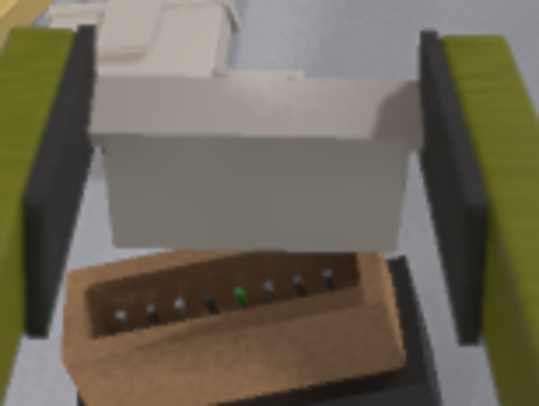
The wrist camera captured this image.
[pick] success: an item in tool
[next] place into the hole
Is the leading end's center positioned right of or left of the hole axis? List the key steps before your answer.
Leading end at (254, 225), hole at (219, 285)
Gap along the axis ≈ 5.9 mm
Pushed straight in, it lands at (268, 262)
Its miss has a component of 54.6 px right
Scale that way ≈ 10.27 px/mm
Offset = 54.6 / 10.27 = 5.3 mm
Answer: Right
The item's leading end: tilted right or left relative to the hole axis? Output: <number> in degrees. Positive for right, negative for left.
-11
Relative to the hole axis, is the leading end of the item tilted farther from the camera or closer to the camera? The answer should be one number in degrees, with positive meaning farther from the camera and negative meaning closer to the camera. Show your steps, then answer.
Leading end at (254, 225)
10 mm back along its center line: (255, 167)
If it were straight, that would be at (229, 159)
The difference has a component of 15.4 px closer to the camera
At about 8.53 px/mm, that's 15.4 / 8.53 = 1.8 mm
Its top leans asin(1.8 / 10) = 10° that way, so its leading end points farther from the camera
Answer: 10
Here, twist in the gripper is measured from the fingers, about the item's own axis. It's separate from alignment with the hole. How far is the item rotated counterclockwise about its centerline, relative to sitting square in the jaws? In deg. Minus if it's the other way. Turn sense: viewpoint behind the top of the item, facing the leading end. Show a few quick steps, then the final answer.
Across its leading end, its midline runs from (114, 223) to (394, 228)
Square in the fingers, that would run from (114, 223) to (394, 228)
So it's rolled about 0°
Answer: 0
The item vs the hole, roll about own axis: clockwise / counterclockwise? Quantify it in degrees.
5 deg clockwise
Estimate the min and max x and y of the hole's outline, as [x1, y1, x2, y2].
[81, 230, 361, 341]
